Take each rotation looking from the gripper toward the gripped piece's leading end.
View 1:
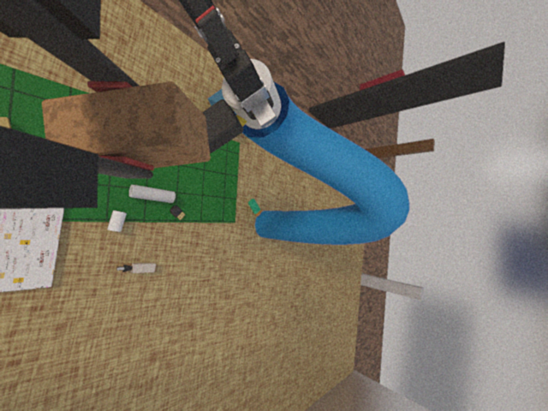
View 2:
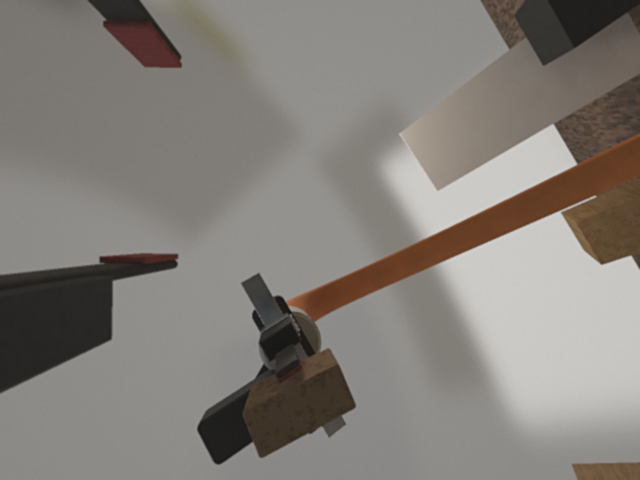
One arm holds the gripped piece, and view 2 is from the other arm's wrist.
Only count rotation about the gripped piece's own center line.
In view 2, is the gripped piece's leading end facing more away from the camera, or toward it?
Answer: toward
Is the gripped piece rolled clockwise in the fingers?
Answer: no
